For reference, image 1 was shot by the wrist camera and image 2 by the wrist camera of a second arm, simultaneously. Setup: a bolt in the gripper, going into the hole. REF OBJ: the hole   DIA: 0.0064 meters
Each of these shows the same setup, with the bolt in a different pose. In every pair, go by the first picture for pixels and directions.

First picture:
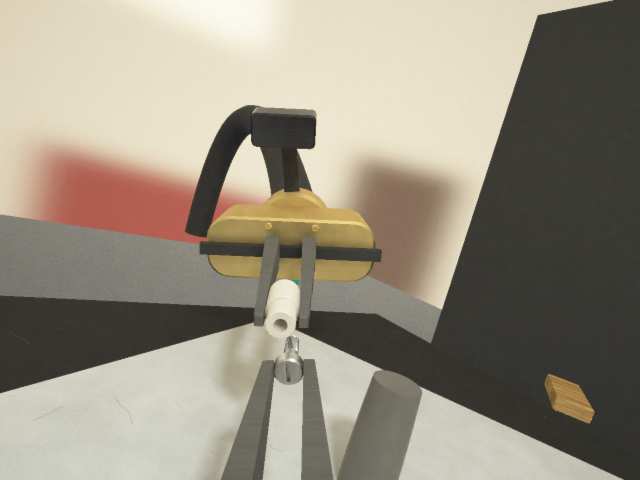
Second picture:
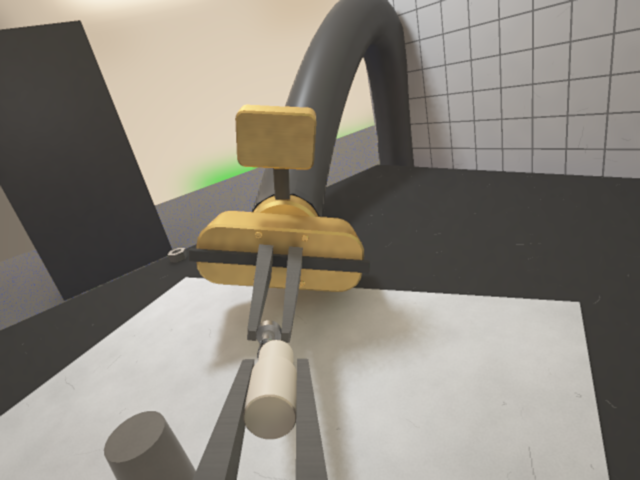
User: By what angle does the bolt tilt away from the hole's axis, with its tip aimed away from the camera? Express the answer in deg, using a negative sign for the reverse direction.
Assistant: -1
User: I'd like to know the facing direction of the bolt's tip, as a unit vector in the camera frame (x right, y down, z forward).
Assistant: [0.03, -0.27, 0.96]

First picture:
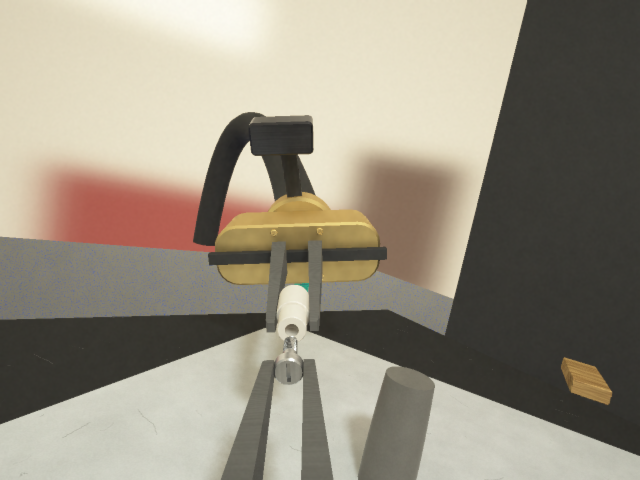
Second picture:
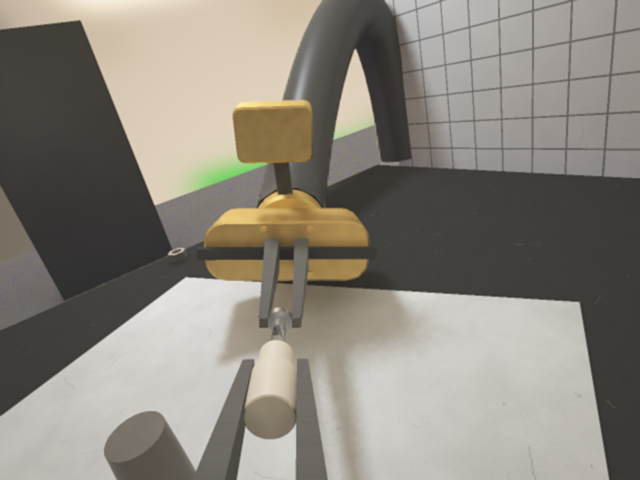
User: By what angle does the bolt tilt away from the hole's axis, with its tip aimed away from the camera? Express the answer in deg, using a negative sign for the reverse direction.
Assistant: 0
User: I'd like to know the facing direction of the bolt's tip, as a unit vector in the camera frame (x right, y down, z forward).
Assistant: [-0.01, -0.26, 0.97]

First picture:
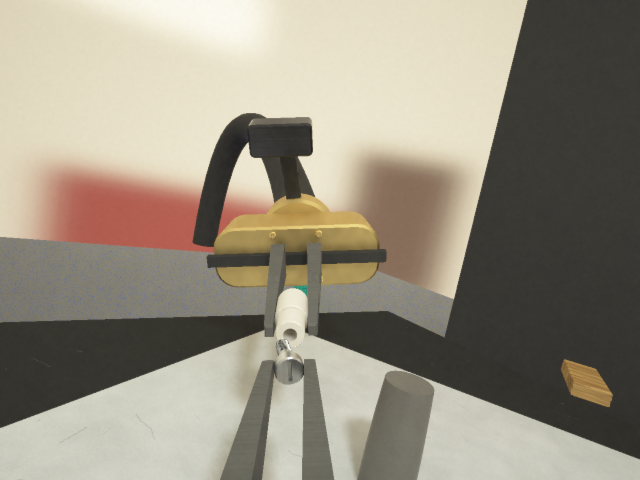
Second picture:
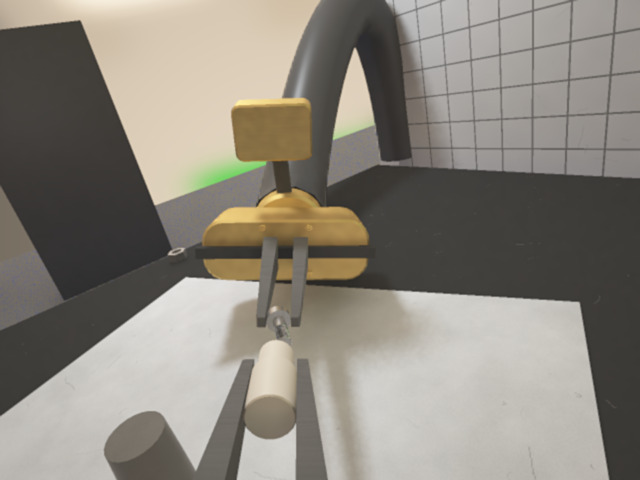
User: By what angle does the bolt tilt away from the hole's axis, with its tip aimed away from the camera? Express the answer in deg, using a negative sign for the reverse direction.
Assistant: +5
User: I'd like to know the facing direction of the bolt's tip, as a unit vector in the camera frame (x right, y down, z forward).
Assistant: [-0.19, -0.19, 0.96]

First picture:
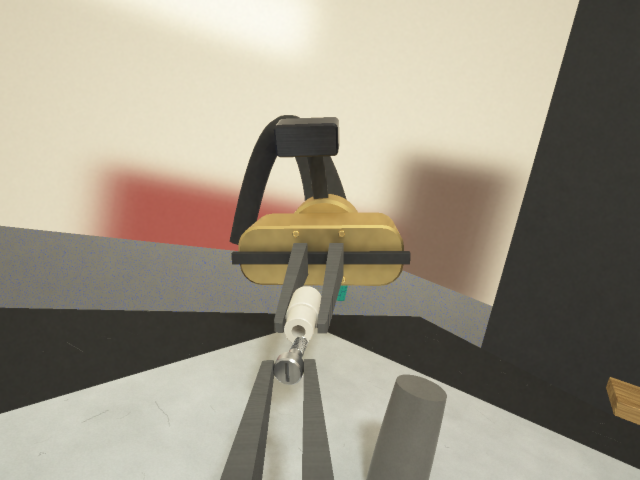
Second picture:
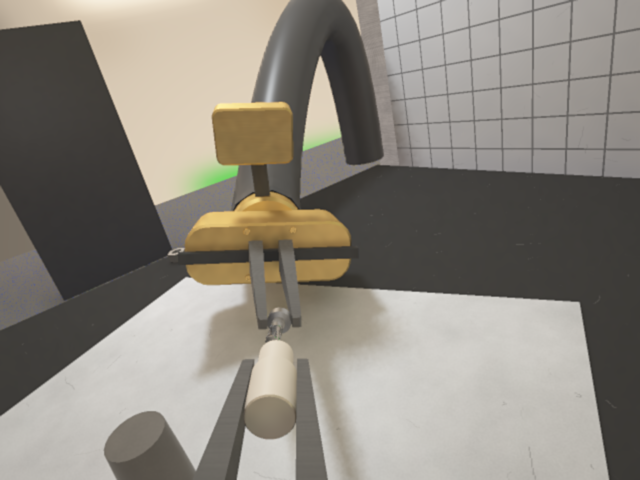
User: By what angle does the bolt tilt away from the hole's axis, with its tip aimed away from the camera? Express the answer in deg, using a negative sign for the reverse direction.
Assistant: -2
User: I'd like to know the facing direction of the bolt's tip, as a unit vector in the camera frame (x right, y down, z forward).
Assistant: [0.21, -0.26, 0.94]

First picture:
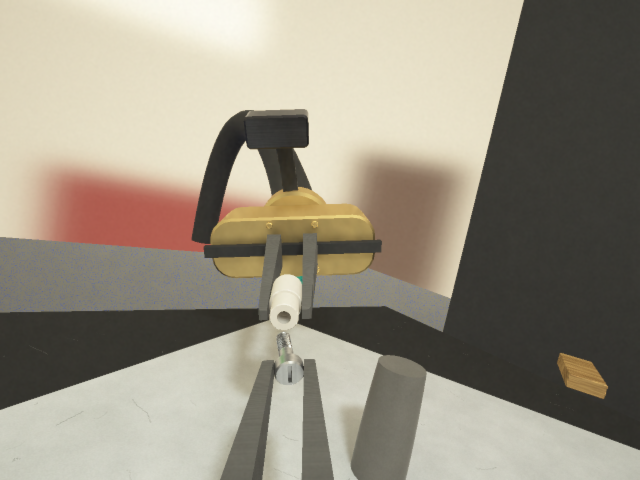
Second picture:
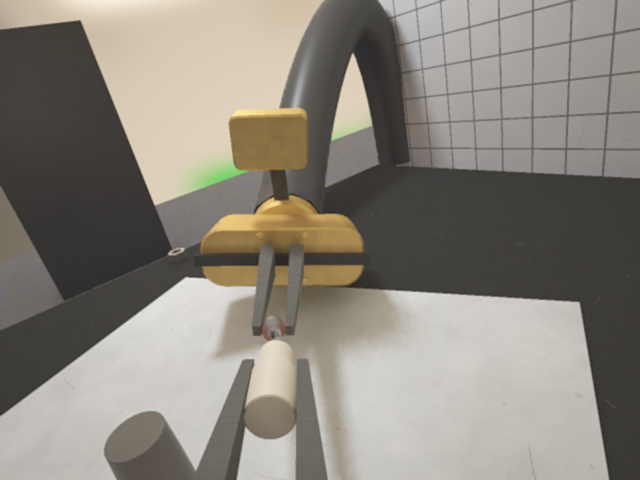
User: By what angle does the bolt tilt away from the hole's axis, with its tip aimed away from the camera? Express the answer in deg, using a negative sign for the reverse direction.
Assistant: -7
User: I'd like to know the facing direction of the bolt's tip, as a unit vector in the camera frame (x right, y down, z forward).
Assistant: [-0.17, -0.39, 0.91]

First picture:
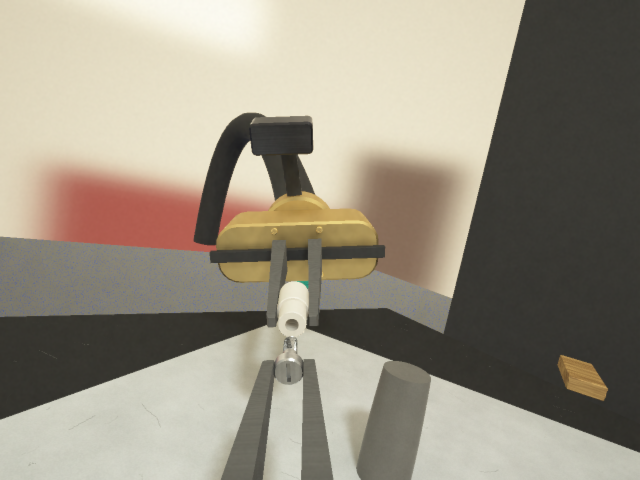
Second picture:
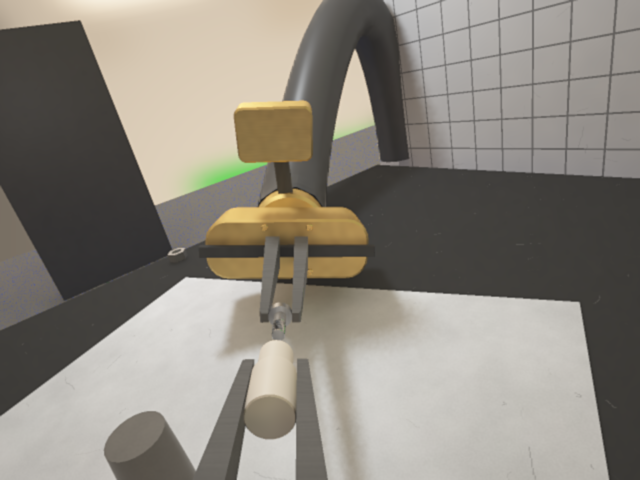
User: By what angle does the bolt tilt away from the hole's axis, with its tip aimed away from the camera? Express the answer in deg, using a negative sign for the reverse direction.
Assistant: 0
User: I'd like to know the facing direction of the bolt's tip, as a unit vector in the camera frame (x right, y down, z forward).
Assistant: [-0.01, -0.26, 0.97]
